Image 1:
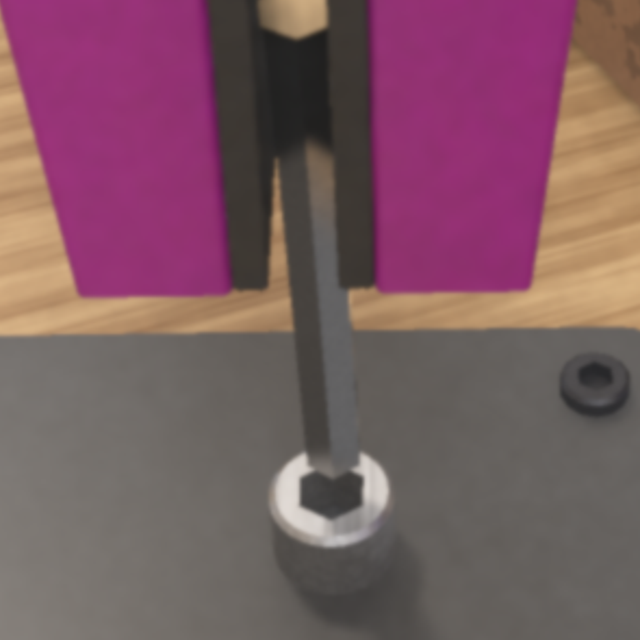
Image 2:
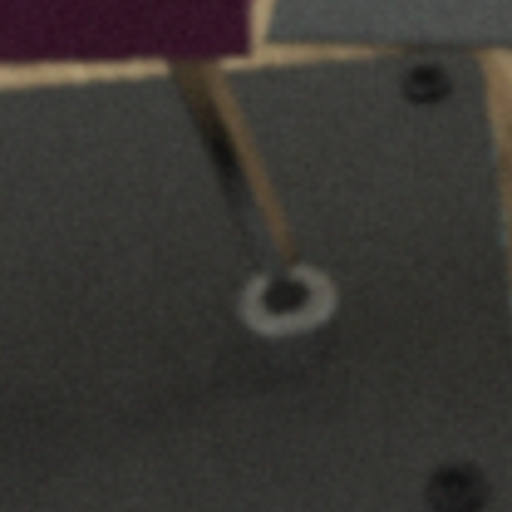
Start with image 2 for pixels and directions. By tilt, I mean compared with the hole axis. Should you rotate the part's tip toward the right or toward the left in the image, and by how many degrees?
Toward the left, 9°
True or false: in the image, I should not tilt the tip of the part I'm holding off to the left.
False
